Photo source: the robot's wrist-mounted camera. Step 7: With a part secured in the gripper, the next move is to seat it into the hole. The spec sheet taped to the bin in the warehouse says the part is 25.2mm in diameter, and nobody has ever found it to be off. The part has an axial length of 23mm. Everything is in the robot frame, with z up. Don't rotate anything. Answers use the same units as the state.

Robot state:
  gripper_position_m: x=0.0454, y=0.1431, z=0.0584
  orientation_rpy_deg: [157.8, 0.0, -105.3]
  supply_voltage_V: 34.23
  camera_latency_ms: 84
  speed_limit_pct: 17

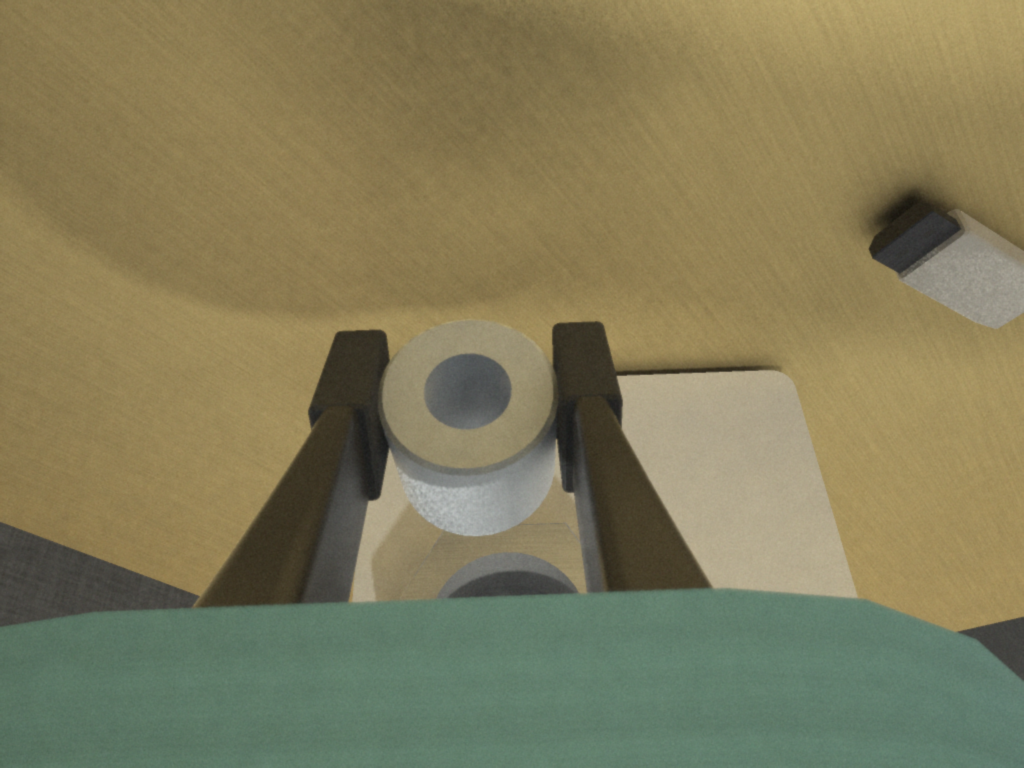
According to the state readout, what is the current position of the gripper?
x=0.0454, y=0.1431, z=0.0584
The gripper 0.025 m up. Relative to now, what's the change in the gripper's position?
x=0.0000, y=0.0000, z=0.0250
